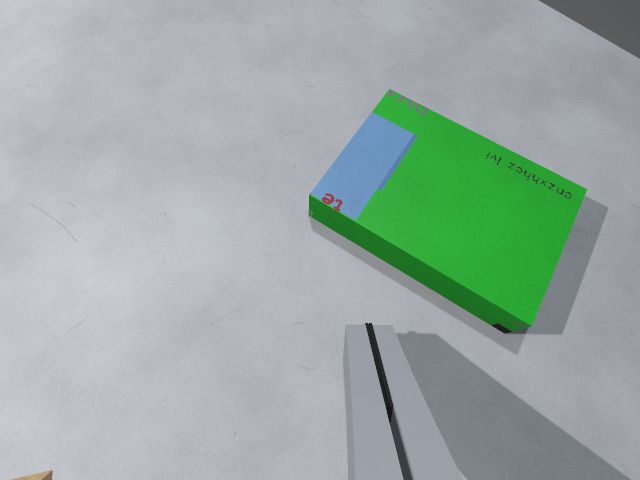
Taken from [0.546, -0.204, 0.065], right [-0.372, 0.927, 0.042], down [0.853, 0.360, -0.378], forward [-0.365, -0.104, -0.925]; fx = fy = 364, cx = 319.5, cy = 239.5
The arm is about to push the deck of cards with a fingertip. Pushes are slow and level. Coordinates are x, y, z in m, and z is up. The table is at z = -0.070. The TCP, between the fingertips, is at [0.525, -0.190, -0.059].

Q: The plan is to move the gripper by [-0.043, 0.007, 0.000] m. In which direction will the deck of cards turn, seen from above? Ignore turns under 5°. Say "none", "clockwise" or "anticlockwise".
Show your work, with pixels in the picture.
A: The push goes from [366, 340] to [421, 237].
In the picture, it goes mostly up.
The center of mass is at [443, 202].
The push's line passes through the center of mass.
Pushing up, through the center of mass, slides it with almost no turn.
Answer: none
